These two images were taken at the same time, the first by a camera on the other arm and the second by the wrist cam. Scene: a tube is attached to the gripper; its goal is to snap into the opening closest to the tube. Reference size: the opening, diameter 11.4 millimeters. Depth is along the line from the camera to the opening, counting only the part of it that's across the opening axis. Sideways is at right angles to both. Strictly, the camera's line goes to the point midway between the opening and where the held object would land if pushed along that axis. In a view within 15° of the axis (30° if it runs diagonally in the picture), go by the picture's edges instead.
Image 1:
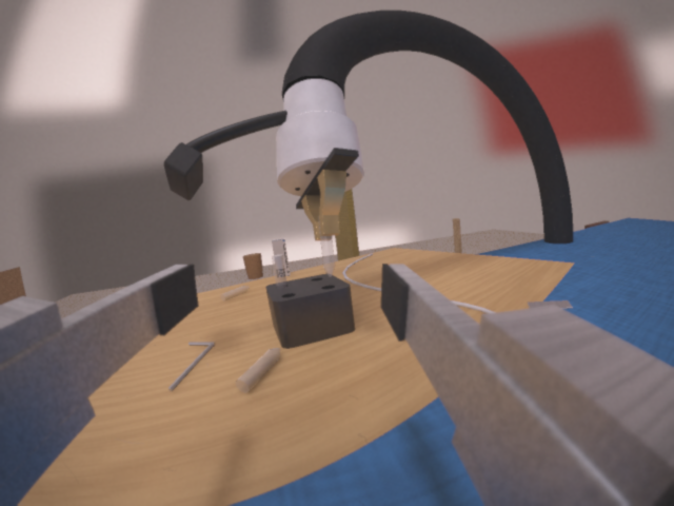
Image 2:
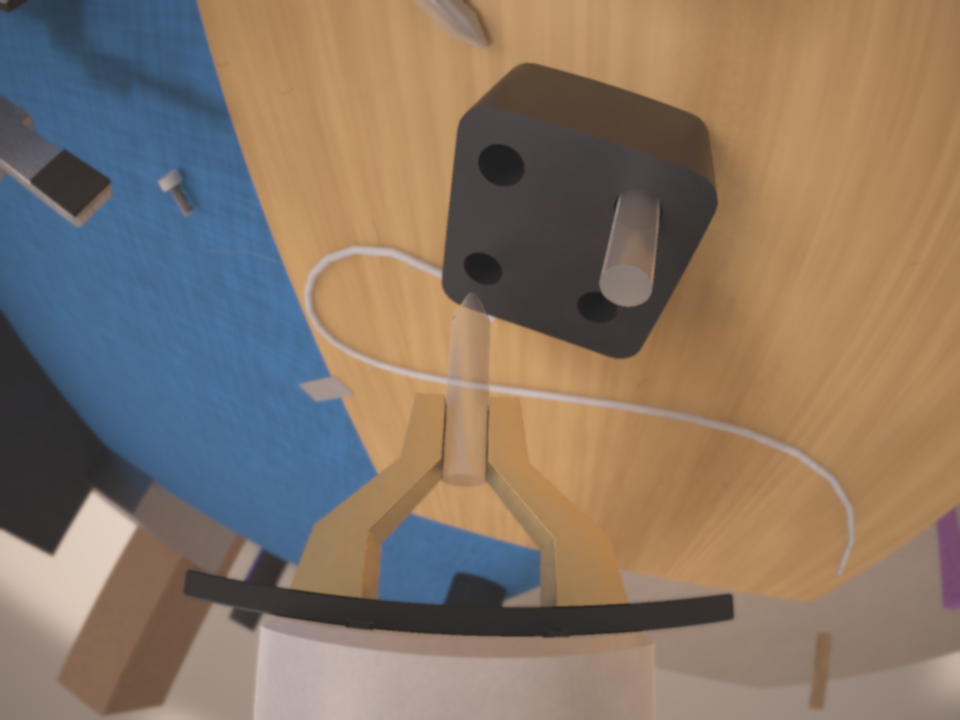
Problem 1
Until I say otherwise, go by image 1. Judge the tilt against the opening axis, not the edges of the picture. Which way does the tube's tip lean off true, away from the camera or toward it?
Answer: Toward

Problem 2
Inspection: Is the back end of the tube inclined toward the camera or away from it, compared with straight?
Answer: The back end is inclined 19° away from the camera.

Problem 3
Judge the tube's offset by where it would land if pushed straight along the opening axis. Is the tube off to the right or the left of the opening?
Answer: It's off to the right.

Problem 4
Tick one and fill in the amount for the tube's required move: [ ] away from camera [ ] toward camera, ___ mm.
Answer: Toward camera, 1.0 mm

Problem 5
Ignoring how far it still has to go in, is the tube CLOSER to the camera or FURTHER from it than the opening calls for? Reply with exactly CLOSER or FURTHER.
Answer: FURTHER
